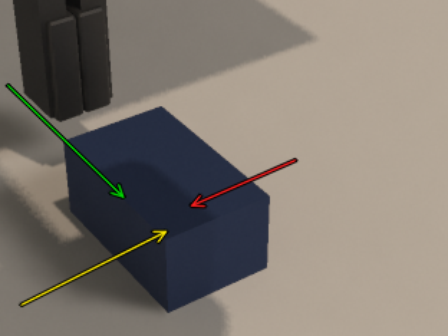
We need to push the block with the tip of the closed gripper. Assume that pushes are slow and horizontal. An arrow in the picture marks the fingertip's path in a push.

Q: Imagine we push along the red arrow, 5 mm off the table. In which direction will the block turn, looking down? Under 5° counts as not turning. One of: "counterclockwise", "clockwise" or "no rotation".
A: no rotation
